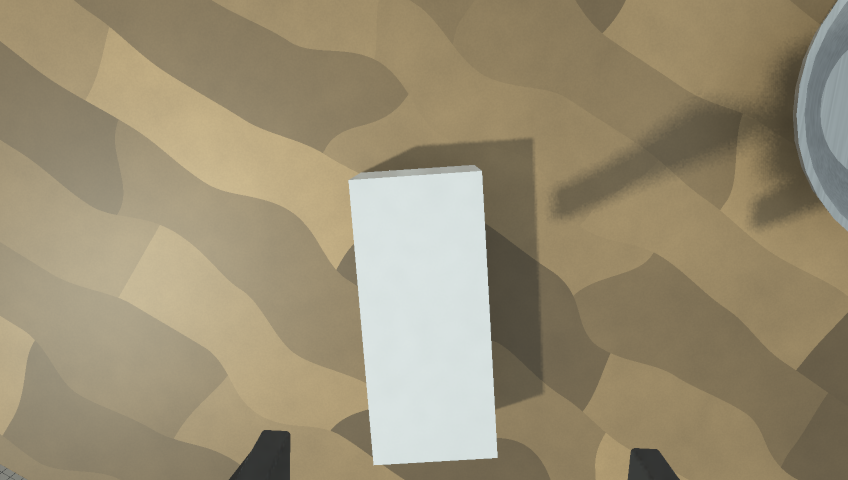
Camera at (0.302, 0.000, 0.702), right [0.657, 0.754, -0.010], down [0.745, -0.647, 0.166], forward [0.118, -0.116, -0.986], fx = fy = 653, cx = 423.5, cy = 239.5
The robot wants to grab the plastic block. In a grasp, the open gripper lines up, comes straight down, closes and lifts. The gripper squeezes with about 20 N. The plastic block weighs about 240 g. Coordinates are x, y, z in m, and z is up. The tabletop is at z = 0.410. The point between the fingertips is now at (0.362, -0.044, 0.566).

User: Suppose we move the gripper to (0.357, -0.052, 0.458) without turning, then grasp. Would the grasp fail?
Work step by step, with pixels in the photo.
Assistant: Open fingertips: (324, 323) and (519, 332)
Their height above the table: 0.048 m
Way in: clear.
Between the pads: nothing. They close 0.004 m short of it.
Answer: Yes
